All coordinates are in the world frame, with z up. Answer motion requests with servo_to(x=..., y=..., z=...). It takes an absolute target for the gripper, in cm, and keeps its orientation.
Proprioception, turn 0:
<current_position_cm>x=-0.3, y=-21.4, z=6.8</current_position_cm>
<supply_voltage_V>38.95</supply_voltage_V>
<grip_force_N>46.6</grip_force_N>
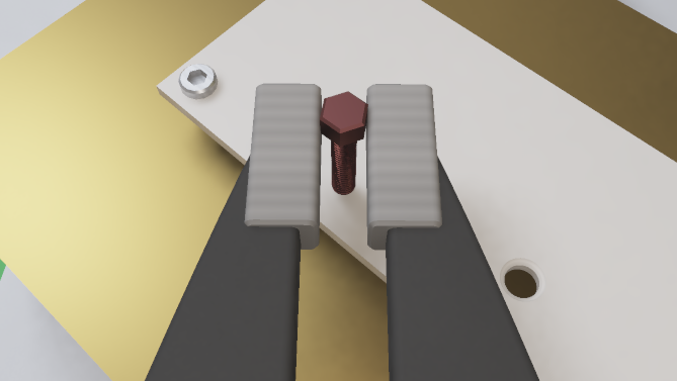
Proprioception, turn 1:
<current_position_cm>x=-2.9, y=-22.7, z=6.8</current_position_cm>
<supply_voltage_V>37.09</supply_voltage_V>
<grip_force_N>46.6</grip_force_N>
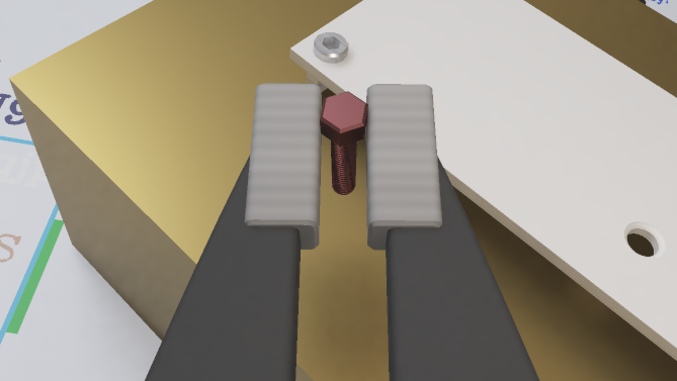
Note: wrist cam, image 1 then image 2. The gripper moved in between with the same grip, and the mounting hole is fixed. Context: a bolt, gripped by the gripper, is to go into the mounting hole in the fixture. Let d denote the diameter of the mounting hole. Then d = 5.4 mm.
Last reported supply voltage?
37.09 V
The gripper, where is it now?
x=-2.9, y=-22.7, z=6.8
